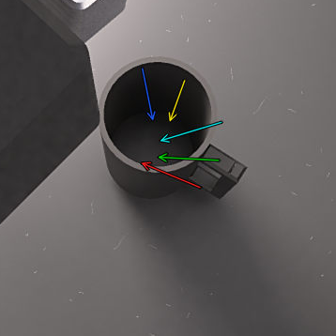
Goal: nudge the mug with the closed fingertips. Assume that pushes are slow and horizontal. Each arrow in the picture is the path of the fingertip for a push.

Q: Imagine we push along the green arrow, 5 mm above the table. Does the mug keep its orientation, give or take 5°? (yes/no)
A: yes
